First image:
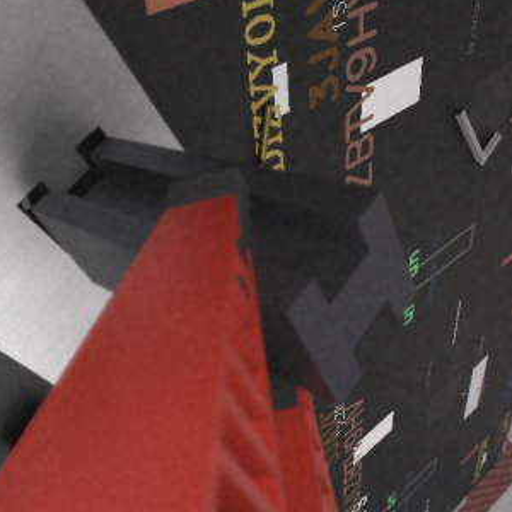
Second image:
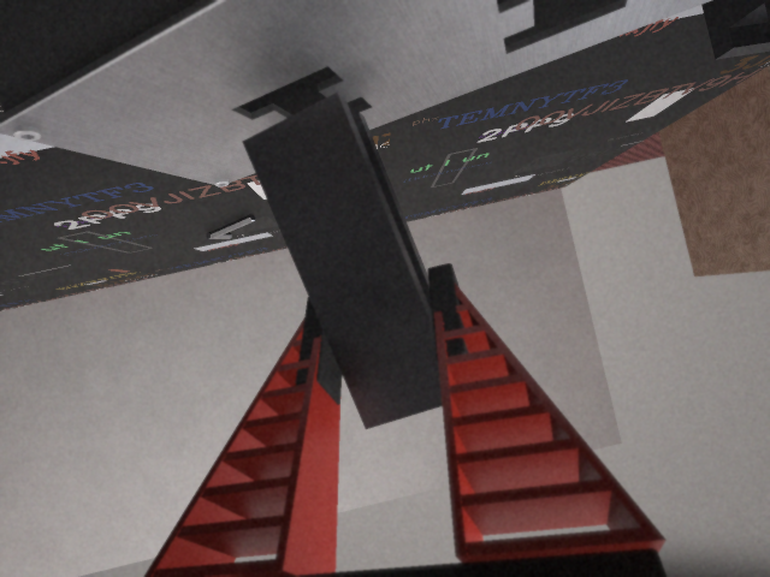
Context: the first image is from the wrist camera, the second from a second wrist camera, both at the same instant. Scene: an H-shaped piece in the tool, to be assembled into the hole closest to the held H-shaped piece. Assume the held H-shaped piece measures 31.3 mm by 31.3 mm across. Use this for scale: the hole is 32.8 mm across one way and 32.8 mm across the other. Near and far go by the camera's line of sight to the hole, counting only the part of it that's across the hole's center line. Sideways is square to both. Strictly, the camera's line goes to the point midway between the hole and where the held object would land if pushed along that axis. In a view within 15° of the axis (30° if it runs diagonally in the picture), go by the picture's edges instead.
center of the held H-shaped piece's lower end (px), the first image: (100, 210)
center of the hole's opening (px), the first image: (90, 199)
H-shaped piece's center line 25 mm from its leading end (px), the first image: (150, 228)
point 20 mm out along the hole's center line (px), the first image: (124, 225)
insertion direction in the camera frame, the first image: [-0.64, -0.41, 0.64]
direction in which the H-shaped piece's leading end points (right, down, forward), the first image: [-0.69, -0.22, 0.69]
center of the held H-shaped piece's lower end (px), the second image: (308, 127)
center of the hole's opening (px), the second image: (307, 108)
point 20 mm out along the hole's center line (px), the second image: (320, 169)
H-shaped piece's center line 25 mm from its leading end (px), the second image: (338, 202)
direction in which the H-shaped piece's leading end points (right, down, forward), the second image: [-0.38, -0.92, -0.09]
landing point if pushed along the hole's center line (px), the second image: (303, 108)
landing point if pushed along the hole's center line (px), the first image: (89, 202)
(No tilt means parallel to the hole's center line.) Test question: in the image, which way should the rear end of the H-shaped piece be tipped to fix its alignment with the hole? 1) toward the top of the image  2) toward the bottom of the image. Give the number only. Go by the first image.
2
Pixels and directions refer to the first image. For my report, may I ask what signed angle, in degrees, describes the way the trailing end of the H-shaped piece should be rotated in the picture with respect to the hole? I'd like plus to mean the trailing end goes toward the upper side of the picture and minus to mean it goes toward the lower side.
-10°
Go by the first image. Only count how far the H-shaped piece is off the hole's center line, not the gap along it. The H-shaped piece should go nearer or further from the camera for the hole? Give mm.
Nearer, 0.7 mm.
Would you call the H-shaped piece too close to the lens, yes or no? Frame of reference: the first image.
No
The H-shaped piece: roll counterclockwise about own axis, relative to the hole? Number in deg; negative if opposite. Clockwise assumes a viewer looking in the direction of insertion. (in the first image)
-7
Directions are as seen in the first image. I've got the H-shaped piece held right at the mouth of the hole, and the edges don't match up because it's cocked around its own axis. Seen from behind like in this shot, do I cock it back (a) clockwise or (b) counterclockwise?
b
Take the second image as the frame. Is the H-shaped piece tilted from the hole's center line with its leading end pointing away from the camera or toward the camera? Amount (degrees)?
6° toward
